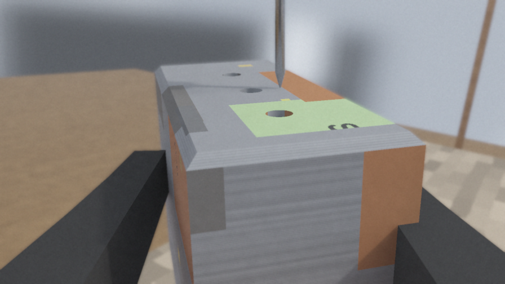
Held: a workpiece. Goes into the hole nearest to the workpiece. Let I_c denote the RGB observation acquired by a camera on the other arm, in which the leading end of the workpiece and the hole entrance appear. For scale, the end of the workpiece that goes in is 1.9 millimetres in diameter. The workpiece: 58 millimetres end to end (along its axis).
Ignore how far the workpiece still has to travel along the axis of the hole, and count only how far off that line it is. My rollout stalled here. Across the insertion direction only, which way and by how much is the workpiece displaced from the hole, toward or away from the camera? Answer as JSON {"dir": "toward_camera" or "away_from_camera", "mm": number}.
{"dir": "away_from_camera", "mm": 1.5}
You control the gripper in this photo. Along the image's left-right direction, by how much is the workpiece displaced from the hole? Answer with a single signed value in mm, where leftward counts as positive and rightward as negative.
-5.5 mm
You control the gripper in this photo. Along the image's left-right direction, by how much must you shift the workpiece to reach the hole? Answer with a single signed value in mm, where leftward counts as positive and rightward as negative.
+5.5 mm
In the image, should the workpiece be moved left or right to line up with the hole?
Left
